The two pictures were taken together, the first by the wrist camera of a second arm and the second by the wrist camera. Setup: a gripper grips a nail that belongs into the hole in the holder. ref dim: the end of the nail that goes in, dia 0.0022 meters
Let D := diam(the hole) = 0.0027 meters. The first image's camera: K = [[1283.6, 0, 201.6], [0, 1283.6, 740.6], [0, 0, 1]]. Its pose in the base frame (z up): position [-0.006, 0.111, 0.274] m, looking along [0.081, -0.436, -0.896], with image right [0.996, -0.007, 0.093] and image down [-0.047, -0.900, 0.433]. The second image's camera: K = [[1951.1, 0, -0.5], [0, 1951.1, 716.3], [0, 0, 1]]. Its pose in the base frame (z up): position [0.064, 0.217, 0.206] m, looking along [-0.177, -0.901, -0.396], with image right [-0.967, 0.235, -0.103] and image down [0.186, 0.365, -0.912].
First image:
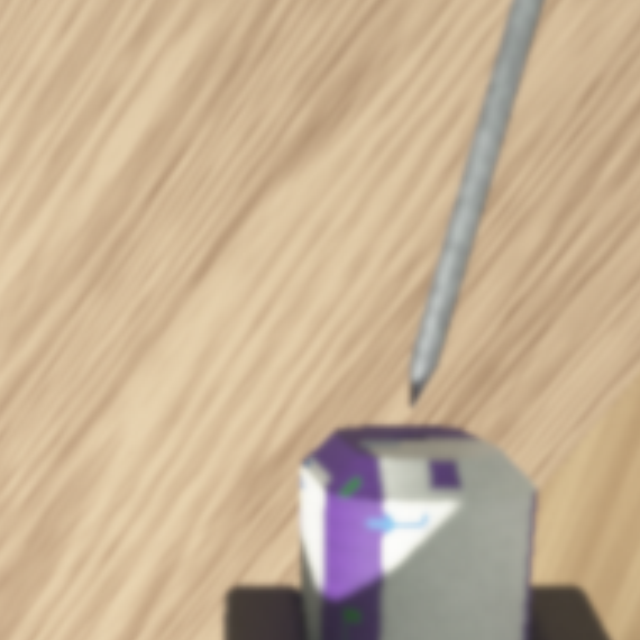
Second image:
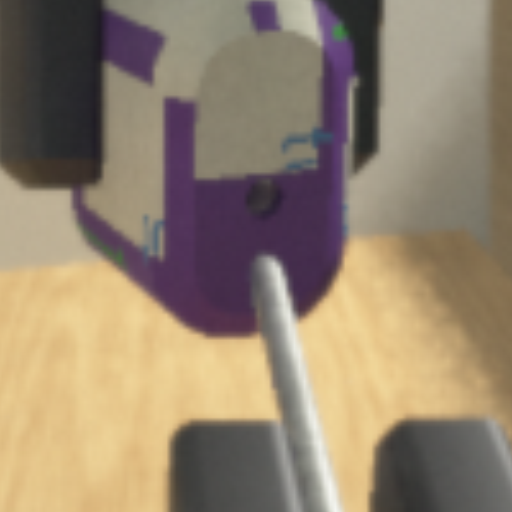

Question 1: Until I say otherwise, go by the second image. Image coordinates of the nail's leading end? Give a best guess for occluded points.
(260, 255)
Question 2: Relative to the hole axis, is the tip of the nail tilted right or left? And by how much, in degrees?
15.5° right
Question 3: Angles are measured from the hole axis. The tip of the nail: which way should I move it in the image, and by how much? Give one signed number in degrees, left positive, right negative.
15.5°
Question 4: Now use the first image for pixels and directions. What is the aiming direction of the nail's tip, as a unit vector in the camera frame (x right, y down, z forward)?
[-0.25, 0.94, 0.23]
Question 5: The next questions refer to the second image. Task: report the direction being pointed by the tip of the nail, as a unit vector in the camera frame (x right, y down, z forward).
[0.03, -0.56, 0.83]
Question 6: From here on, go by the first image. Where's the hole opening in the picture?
(408, 437)
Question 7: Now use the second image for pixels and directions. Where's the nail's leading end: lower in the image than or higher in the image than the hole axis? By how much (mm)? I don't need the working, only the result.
3.4 mm lower
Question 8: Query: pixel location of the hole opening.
(264, 198)
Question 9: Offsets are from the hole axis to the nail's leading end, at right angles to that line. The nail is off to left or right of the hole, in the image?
Left
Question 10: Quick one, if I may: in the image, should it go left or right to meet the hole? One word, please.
right
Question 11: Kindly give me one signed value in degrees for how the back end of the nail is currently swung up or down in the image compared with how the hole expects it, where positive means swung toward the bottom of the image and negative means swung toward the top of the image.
+6.4°
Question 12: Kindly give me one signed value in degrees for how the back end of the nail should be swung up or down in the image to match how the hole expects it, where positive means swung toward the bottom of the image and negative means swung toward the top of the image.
-6.4°
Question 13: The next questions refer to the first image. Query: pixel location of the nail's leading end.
(410, 408)
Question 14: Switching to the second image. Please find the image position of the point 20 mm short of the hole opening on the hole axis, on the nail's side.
(387, 273)
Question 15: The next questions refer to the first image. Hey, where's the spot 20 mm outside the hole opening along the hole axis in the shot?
(420, 128)
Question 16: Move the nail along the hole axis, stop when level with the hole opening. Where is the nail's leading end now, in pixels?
(410, 431)
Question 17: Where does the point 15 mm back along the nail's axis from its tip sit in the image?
(472, 196)
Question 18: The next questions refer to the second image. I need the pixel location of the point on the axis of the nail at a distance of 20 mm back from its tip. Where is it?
(289, 378)
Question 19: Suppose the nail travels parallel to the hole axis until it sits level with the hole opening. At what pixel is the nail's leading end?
(251, 249)
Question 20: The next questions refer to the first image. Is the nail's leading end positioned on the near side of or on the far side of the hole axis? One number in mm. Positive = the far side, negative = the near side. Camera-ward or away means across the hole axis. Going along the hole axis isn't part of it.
3.5
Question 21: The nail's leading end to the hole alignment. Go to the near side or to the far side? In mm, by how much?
3.5 mm to the near side
